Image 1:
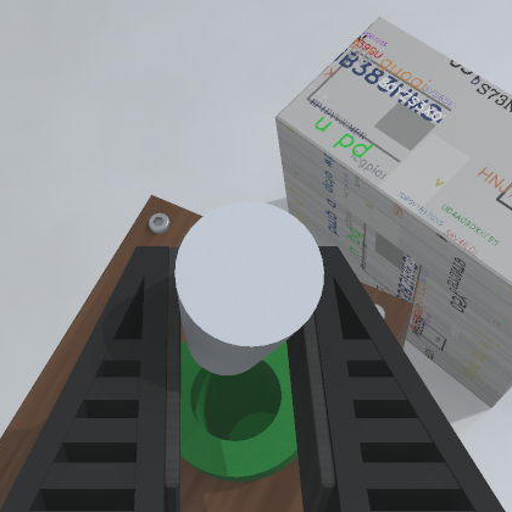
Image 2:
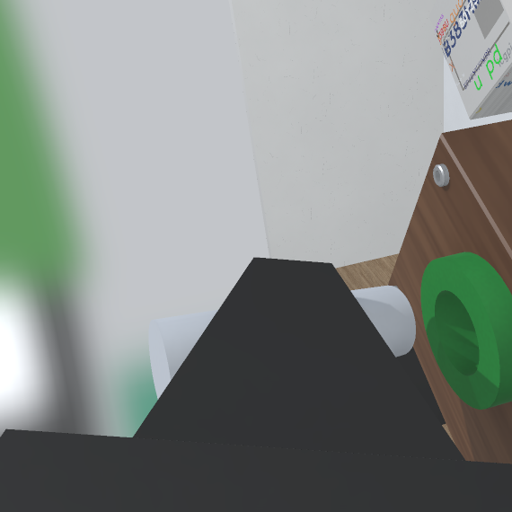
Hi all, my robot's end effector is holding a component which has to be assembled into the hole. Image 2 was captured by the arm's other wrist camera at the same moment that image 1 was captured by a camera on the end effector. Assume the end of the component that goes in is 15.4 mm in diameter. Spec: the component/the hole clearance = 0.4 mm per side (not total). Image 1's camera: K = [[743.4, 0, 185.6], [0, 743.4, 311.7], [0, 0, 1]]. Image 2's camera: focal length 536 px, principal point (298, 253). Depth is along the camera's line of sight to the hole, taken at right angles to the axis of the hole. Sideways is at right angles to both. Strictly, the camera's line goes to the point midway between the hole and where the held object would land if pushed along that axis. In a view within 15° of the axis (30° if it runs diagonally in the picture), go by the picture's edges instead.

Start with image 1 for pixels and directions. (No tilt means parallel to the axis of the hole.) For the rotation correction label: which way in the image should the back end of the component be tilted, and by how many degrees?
Left, 6°

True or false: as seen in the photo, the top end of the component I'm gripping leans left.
False

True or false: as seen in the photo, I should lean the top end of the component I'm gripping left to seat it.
True

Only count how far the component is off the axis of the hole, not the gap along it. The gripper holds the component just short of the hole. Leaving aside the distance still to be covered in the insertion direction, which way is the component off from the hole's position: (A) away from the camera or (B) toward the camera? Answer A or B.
A

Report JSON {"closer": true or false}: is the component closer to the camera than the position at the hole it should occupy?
{"closer": false}

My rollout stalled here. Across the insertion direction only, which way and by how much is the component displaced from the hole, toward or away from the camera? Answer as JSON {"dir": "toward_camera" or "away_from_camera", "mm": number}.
{"dir": "away_from_camera", "mm": 7.6}

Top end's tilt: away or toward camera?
toward

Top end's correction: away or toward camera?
away
